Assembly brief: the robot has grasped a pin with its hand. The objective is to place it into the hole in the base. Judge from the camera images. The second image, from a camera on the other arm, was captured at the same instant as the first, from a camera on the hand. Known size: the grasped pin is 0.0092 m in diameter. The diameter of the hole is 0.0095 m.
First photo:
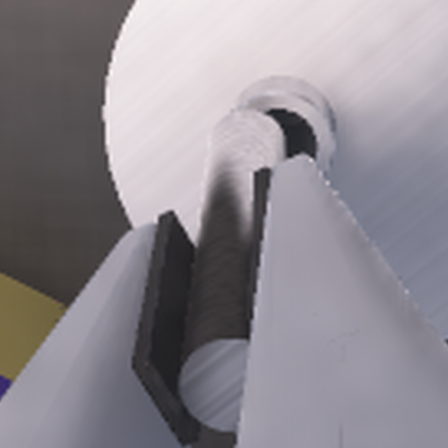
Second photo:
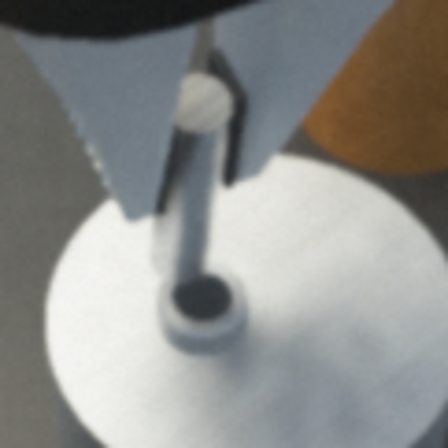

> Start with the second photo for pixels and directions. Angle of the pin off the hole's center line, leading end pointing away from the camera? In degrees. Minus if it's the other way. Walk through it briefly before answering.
If it were straight, the pin would be seen about 36° from end-on
It's seen about 30° from end-on
Its rear end leans 36 - 30 = 6° towards the camera, so its leading end points away from the camera
So: 6
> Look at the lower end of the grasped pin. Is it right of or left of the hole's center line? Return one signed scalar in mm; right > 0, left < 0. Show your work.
Leading end at (179, 257), hole at (202, 296)
Gap along the axis ≈ 6.5 mm
Pushed straight in, it lands at (179, 282)
Its miss has a component of 23.3 px left
Scale that way ≈ 6.61 px/mm
Offset = 23.3 / 6.61 = 3.5 mm
So: -3.5
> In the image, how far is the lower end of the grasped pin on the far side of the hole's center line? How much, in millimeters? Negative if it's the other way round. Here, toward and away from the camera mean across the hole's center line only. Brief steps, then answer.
The second photo: leading end at (179, 257), hole at (202, 296)
The first photo: leading end at (246, 145), hole at (279, 144)
Let g be the gap along the axis, d the offset away from the second photo's camera, and s the offset to the right in the second photo
s ≈ -3.5 mm
In the second photo it looks 5.8 mm out along the axis: 0.57 g + 0.82 d + 0.01 s = 5.8
In the first photo it looks 0.6 mm out along the axis: 0.39 g - 0.91 d - 0.13 s = 0.6
Solving: g = 6.5 mm, d = 2.6 mm
So: 2.6
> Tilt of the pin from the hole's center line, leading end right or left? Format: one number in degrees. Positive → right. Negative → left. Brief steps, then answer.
Leading end at (179, 257)
30 mm back along its center line: (192, 147)
If it were straight, that would be at (179, 129)
The difference has a component of 12.6 px right
At about 7.29 px/mm, that's 12.6 / 7.29 = 1.7 mm
Its rear end leans asin(1.7 / 30) = 3° that way, so its leading end points left
So: -3
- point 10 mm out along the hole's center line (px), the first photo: (274, 178)
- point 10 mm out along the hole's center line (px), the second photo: (203, 257)
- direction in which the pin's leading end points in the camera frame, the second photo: [-0.12, 0.44, 0.89]
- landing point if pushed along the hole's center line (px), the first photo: (251, 124)
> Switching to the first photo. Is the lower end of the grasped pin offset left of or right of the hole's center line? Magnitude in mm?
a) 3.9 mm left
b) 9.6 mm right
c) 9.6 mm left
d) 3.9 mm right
a
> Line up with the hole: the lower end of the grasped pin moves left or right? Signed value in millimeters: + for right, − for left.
3.9
